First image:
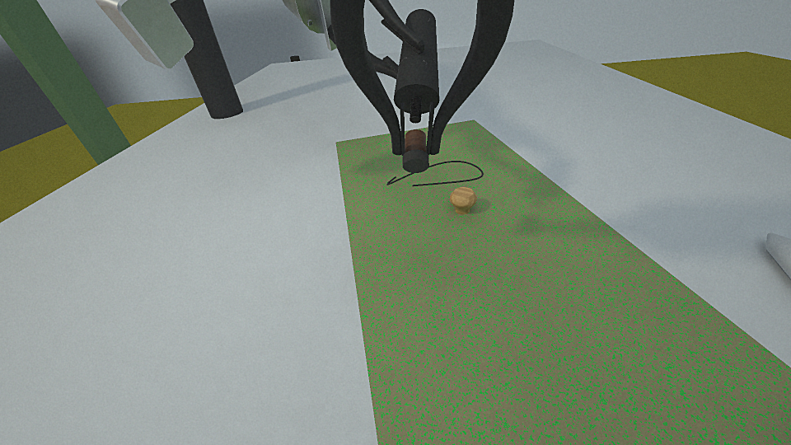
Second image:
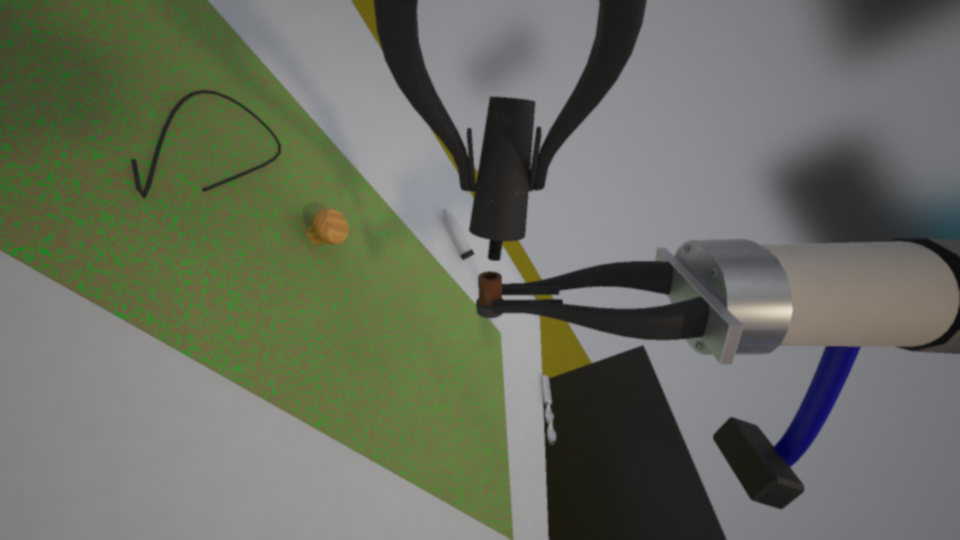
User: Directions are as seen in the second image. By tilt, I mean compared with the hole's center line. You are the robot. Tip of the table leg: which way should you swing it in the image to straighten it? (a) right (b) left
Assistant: a

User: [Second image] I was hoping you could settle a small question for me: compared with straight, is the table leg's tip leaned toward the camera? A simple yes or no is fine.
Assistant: Yes

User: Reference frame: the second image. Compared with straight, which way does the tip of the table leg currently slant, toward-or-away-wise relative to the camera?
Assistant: Toward the camera

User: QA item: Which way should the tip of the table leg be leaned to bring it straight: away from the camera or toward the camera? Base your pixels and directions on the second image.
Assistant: The tip should be leaned 3° away from the camera.

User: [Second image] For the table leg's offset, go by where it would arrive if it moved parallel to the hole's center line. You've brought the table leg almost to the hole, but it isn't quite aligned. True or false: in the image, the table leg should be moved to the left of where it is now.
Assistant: True

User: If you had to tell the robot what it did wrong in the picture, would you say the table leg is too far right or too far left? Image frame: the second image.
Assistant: I'd say it's too far right.

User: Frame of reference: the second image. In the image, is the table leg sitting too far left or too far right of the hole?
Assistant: Right
